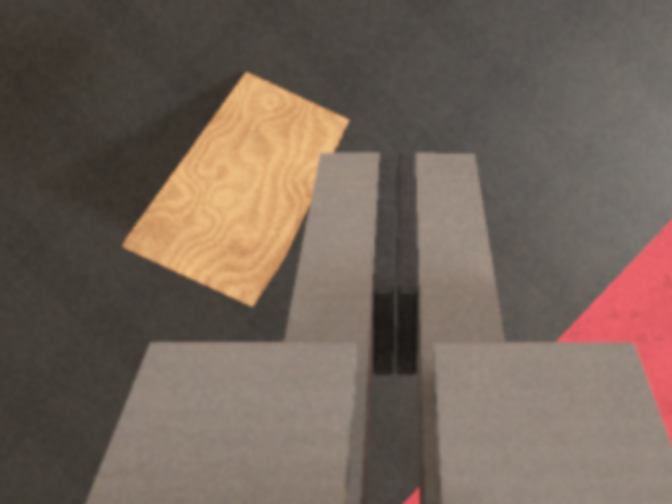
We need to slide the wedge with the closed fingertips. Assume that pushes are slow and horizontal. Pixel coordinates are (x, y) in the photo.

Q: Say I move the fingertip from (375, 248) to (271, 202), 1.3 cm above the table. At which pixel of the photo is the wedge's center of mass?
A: (245, 193)

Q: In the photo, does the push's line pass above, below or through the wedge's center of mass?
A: Through it

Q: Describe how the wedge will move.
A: It slides along with almost no turn.
